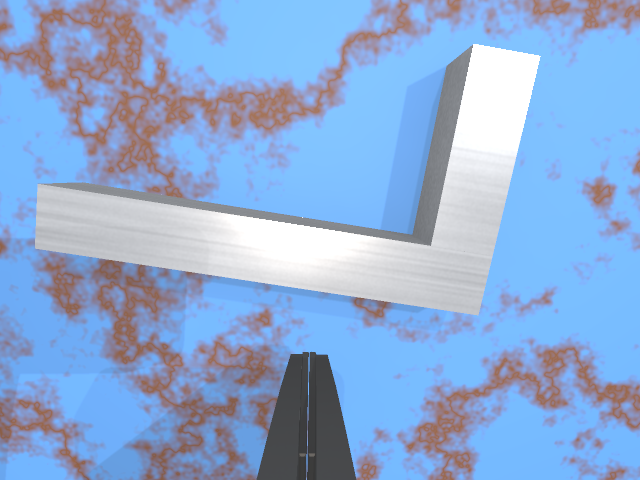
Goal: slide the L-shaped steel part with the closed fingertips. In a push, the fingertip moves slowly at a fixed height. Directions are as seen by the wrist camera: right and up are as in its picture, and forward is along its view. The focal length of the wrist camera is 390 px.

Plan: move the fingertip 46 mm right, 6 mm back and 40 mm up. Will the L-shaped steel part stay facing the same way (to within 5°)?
No.

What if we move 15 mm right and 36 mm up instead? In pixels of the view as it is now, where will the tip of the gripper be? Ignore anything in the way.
(367, 235)

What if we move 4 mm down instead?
(308, 389)

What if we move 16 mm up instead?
(308, 312)

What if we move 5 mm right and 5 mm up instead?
(327, 355)
